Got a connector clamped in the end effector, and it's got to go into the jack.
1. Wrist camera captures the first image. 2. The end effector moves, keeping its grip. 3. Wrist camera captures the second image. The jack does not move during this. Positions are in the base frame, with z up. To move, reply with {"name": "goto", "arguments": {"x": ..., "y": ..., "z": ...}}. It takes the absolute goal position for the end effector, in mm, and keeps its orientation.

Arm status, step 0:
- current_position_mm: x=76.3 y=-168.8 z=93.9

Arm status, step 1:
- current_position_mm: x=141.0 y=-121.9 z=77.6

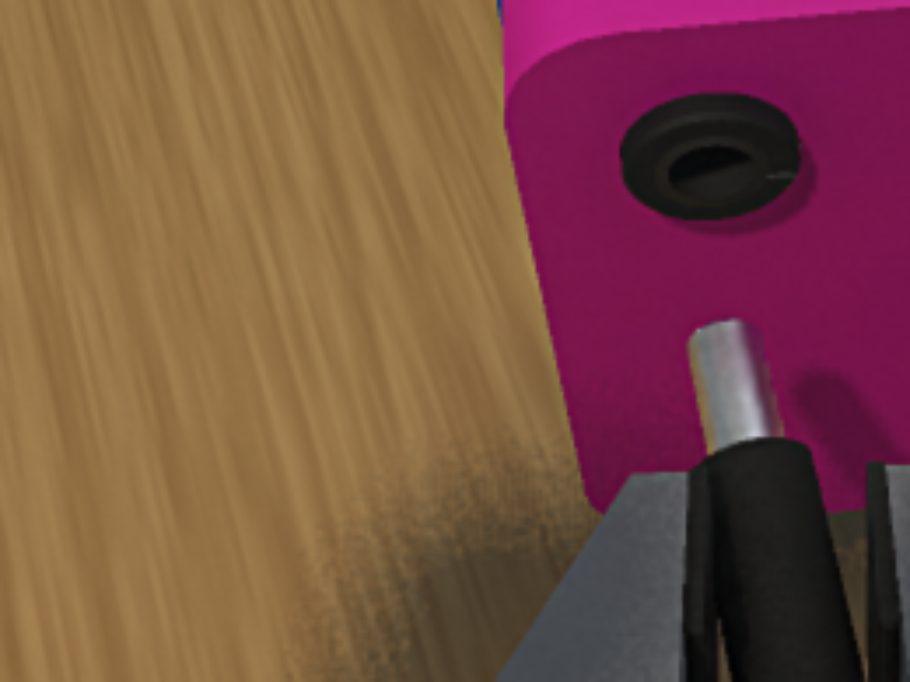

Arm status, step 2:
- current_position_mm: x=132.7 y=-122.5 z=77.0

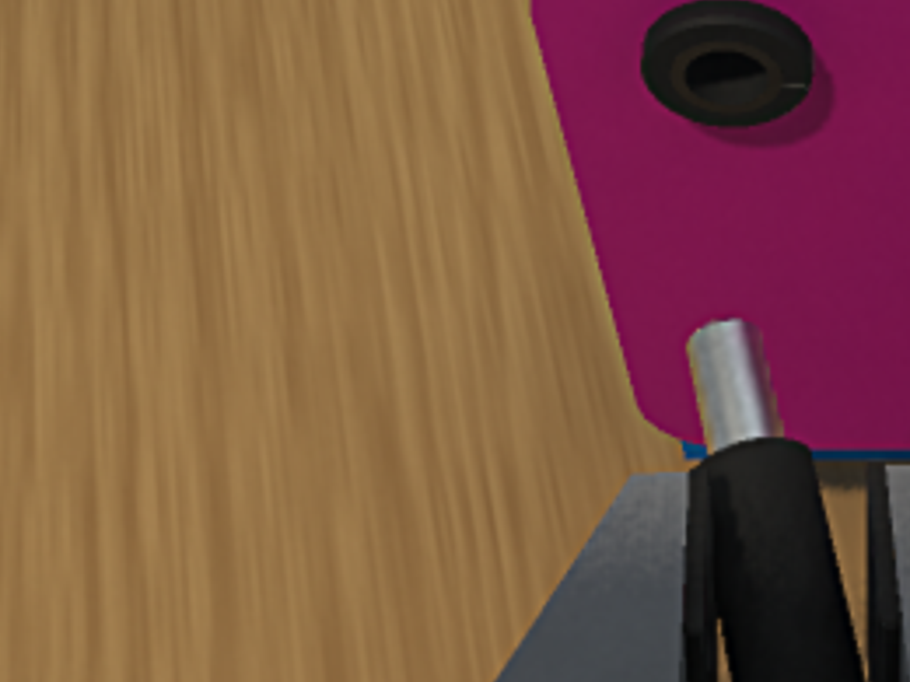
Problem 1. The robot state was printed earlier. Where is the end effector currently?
x=132.7 y=-122.5 z=77.0
